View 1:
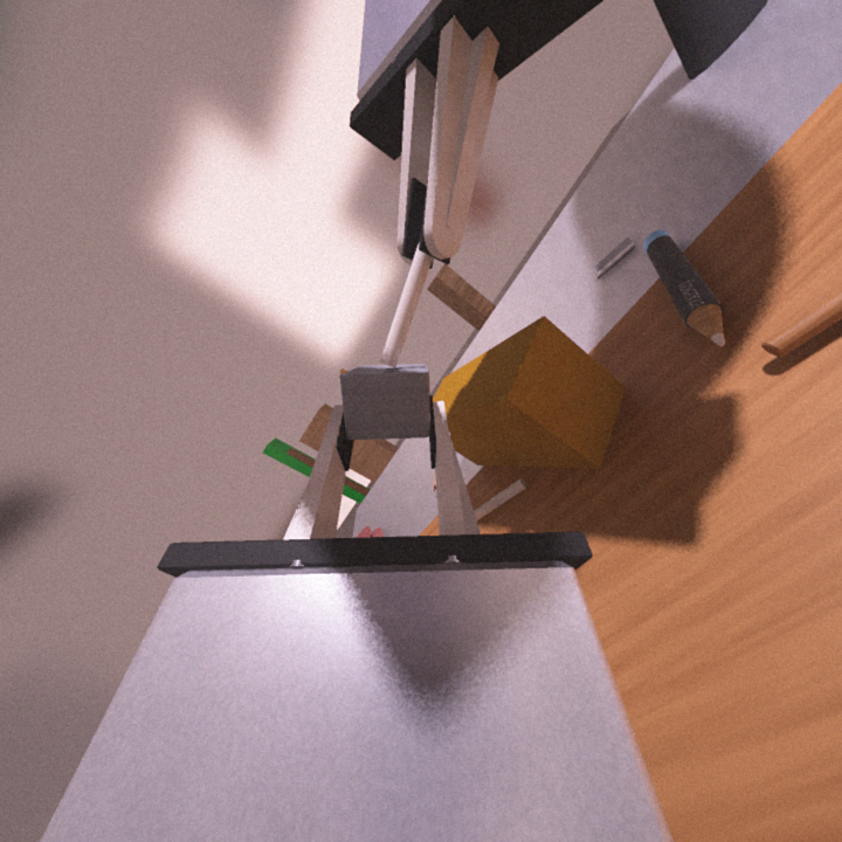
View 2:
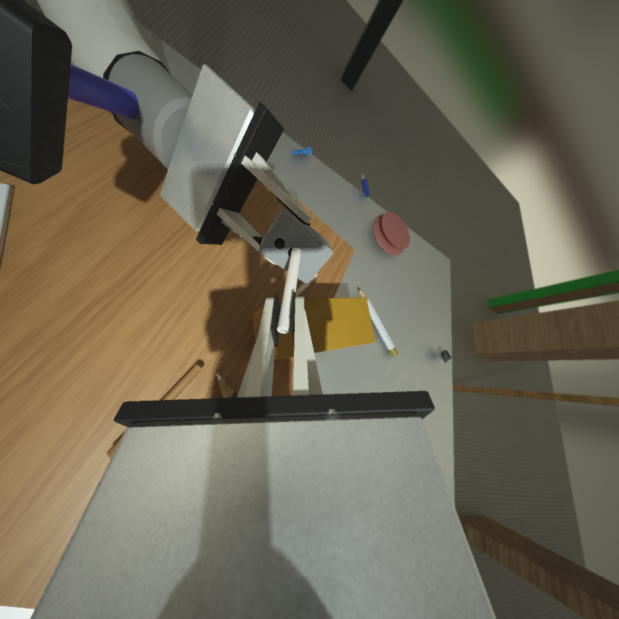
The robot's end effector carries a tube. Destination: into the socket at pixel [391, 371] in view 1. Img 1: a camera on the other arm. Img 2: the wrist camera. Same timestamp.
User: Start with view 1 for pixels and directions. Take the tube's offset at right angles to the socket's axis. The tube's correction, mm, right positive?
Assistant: 1.4 mm
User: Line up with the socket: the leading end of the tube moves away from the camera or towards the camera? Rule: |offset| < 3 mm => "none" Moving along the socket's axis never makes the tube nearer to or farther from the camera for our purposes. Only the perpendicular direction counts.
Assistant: towards
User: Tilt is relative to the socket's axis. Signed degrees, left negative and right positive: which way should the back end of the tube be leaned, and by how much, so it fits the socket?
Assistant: -22°
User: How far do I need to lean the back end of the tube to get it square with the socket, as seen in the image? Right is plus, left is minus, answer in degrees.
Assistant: -22°
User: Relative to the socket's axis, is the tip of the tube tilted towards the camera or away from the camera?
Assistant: towards
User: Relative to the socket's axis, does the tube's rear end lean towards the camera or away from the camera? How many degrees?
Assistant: 4° away
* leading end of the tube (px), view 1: [387, 365]
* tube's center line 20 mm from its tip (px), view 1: [405, 312]
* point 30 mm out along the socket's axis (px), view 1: [386, 273]
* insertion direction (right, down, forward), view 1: [0.03, 0.96, 0.29]
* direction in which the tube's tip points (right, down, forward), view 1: [-0.34, 0.92, 0.17]
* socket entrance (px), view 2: [279, 243]
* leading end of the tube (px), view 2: [296, 251]
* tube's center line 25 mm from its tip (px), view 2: [291, 281]
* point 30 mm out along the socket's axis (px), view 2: [277, 262]
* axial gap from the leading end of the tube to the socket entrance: 1.3 mm
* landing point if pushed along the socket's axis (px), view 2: [296, 251]
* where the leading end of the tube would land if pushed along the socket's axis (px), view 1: [387, 368]
